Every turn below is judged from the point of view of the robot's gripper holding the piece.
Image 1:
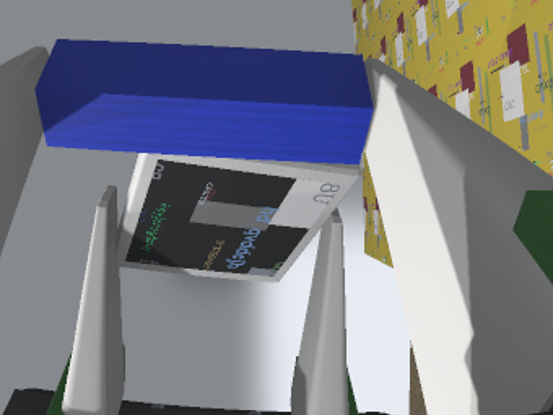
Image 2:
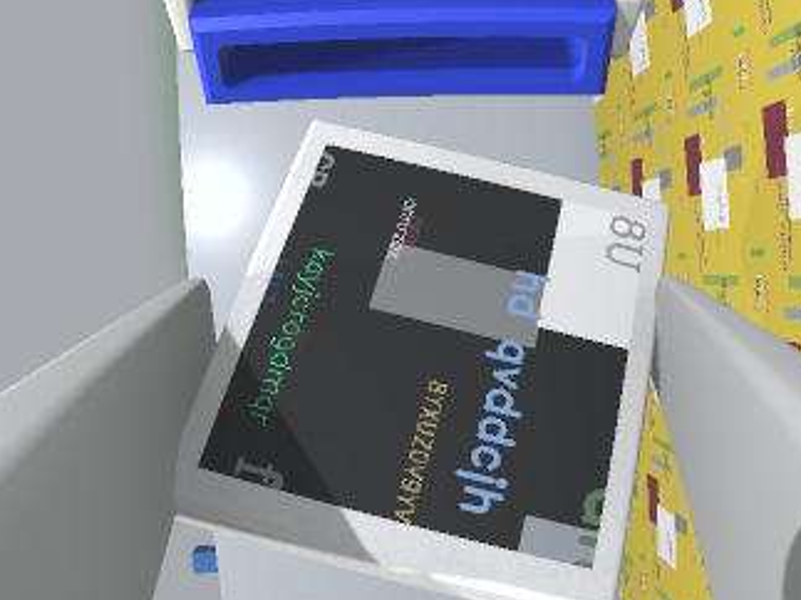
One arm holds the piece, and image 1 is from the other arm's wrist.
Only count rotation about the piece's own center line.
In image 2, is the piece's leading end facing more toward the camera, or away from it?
away
